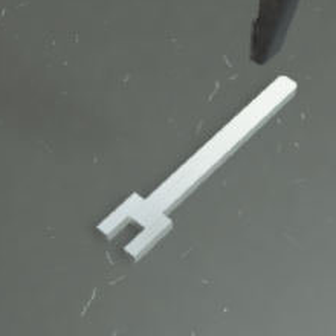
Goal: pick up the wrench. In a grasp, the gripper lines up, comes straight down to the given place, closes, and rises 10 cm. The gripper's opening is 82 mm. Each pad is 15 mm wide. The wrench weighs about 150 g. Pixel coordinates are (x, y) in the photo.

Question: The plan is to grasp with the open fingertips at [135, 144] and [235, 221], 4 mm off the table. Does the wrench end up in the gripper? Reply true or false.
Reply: true
